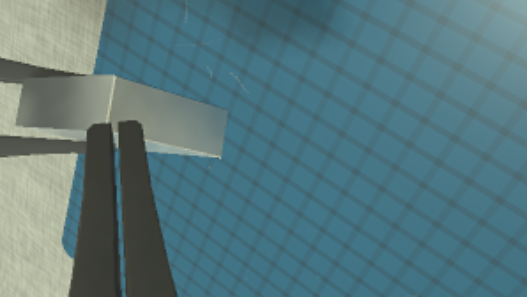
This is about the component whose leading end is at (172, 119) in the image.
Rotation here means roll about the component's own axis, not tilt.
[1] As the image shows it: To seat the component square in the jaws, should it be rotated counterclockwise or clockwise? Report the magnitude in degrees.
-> counterclockwise, 7°

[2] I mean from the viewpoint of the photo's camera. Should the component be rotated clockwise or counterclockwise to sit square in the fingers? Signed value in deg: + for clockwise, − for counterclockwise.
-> -7

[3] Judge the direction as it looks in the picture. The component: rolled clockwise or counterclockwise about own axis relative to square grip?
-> clockwise

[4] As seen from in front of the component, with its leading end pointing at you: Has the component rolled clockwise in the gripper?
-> yes
